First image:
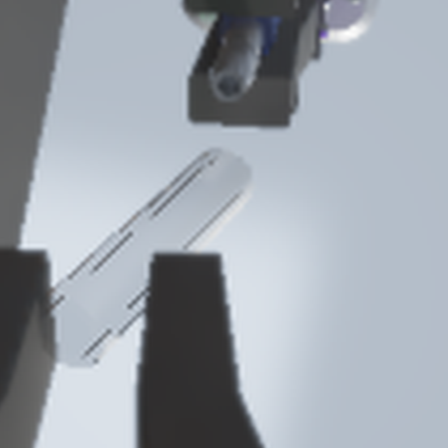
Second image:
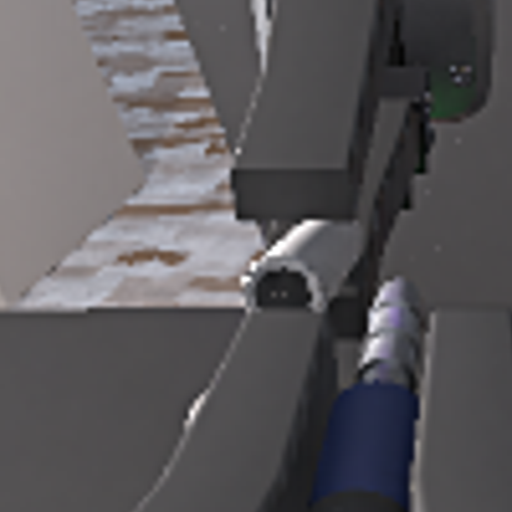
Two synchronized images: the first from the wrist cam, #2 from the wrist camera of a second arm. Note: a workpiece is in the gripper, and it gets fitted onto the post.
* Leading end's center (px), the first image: [223, 178]
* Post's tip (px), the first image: [228, 85]
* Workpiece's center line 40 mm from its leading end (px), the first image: [90, 309]
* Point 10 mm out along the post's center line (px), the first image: [220, 110]
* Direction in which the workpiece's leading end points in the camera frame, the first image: [0.40, -0.48, 0.78]
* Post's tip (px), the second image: [400, 298]
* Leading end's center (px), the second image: [283, 295]
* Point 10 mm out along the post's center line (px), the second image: [406, 260]
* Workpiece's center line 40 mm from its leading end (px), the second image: [328, 244]
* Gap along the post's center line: 1 mm
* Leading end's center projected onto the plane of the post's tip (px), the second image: [280, 301]
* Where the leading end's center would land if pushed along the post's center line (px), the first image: [224, 174]
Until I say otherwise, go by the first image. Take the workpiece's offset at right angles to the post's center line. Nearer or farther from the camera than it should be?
farther
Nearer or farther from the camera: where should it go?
nearer
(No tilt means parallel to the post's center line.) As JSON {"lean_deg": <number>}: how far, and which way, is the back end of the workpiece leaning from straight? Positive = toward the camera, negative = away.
{"lean_deg": -5}
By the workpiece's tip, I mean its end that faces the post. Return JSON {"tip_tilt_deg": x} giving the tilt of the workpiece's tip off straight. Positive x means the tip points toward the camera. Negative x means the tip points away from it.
{"tip_tilt_deg": 5}
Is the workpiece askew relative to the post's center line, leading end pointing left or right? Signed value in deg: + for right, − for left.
16
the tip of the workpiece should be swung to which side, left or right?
left
